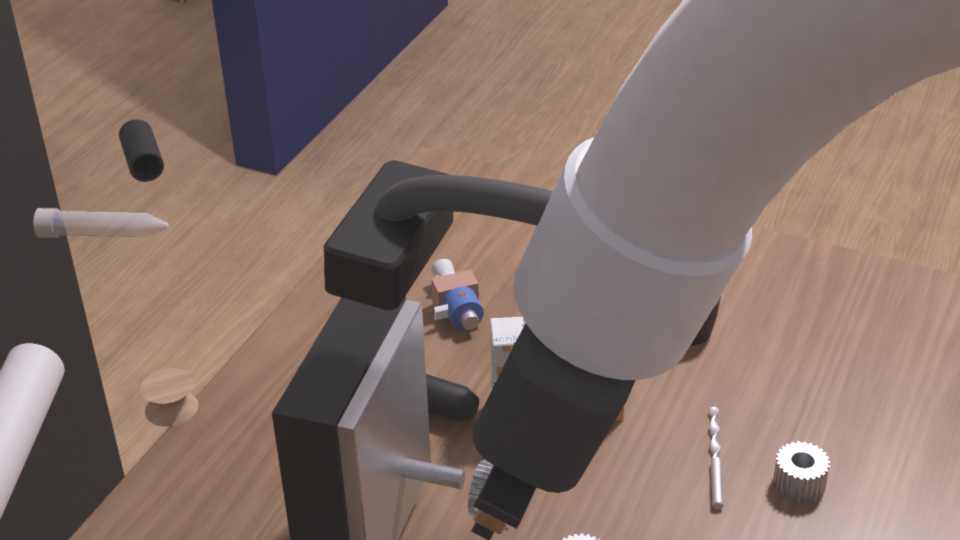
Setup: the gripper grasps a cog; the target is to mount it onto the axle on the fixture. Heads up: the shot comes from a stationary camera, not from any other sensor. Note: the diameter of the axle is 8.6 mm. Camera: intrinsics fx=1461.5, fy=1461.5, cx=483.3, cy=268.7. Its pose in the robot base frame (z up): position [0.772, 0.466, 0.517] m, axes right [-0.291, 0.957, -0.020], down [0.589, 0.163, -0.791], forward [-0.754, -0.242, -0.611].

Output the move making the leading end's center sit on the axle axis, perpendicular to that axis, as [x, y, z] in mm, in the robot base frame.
[-3.1, 0.0, -0.5]
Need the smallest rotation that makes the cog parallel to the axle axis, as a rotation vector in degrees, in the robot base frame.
[0, 0, 3]
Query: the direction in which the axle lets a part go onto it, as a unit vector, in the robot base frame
[0.00, -1.00, 0.00]
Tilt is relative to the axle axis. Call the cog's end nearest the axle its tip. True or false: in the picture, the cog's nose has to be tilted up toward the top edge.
False
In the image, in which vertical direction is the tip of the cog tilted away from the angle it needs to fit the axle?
Up
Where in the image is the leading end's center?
(477, 487)
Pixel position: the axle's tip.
(462, 479)
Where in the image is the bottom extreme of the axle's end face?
(460, 489)
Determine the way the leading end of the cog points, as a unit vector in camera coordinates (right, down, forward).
[-0.94, -0.20, 0.28]
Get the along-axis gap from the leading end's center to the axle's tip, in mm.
7.7
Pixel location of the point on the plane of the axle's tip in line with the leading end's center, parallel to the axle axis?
(460, 484)
